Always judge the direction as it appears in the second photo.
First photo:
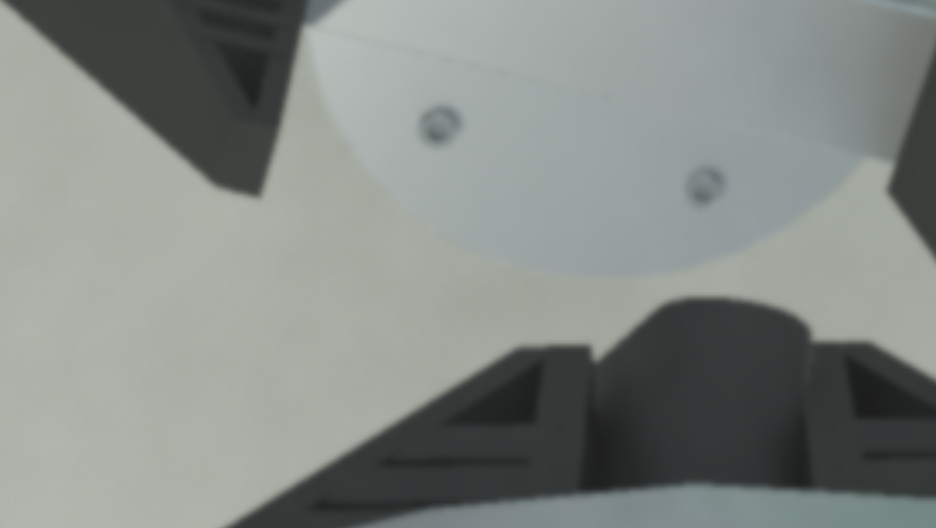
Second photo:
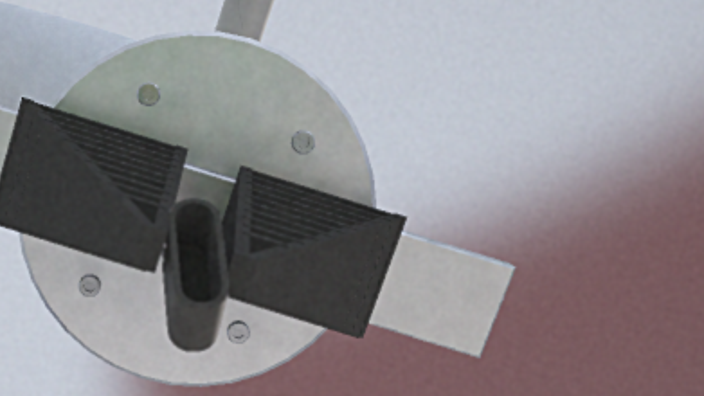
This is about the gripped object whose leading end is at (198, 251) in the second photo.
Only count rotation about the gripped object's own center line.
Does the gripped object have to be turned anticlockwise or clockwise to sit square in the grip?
Clockwise
